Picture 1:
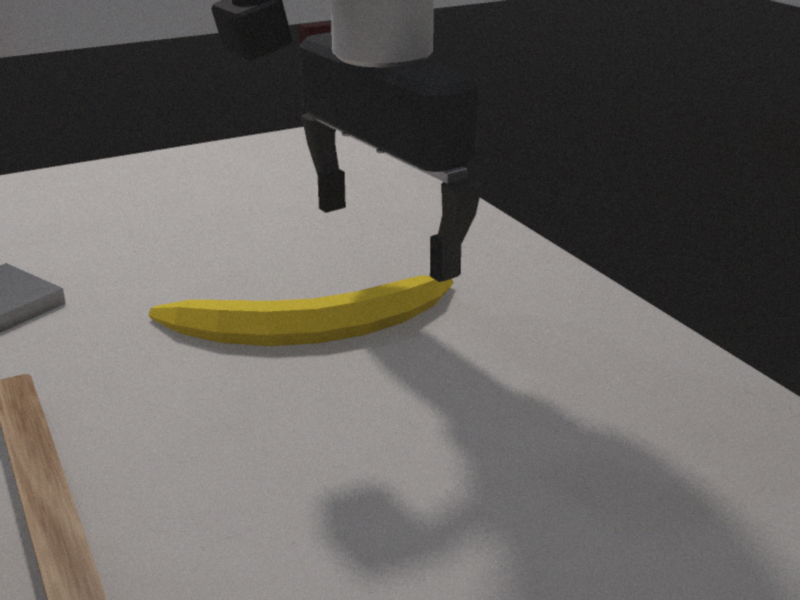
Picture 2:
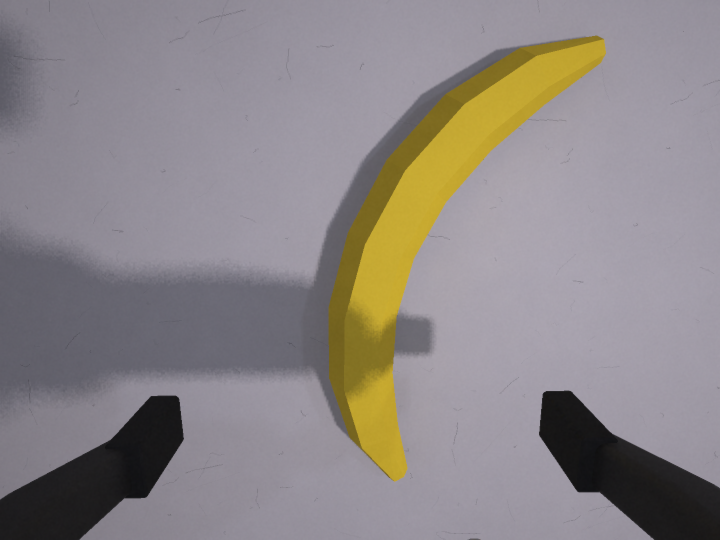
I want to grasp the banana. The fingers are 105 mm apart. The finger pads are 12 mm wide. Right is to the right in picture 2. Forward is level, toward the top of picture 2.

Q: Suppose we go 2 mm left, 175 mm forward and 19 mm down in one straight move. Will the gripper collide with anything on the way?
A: No.
